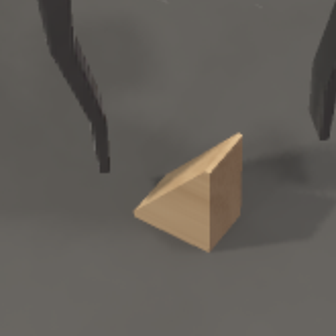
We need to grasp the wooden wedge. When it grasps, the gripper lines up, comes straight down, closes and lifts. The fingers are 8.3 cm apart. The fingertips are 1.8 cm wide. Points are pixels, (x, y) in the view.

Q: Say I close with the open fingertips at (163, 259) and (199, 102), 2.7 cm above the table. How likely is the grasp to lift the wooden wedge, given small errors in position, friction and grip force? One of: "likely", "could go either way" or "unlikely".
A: could go either way
